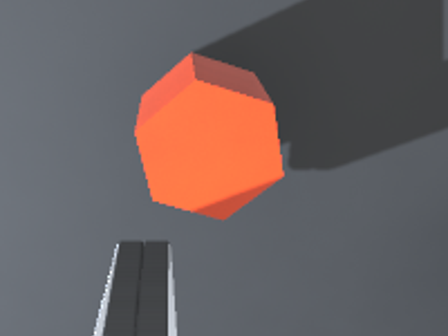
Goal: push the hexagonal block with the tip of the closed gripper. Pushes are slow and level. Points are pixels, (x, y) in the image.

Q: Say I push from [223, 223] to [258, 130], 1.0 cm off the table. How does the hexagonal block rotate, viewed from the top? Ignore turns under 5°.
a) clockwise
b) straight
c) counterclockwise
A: c
